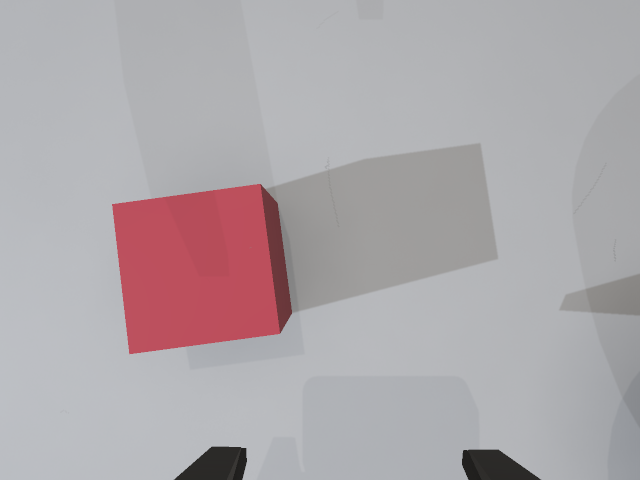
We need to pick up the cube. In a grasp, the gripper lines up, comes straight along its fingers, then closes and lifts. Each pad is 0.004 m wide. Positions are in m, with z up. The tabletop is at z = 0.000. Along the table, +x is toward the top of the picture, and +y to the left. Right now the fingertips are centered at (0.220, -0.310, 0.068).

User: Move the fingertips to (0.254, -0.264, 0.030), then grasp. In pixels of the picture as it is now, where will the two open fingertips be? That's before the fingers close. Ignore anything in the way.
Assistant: (137, 303) and (293, 304)

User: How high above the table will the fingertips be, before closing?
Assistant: 0.030 m

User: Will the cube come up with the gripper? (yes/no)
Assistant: yes

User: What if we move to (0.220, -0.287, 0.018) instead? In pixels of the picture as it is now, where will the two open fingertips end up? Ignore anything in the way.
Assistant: (210, 391) and (356, 392)
